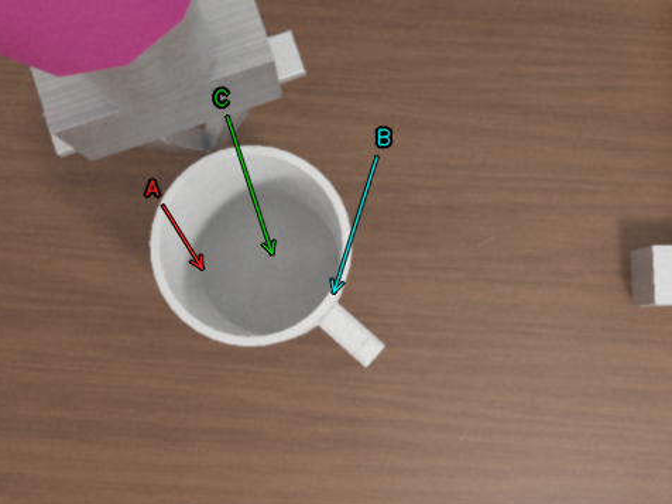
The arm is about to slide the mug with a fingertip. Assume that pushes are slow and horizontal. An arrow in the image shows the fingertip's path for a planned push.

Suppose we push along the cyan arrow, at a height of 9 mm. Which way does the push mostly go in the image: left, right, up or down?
down

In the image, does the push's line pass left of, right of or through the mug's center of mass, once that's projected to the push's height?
Right of it

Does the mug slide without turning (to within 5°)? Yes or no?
No
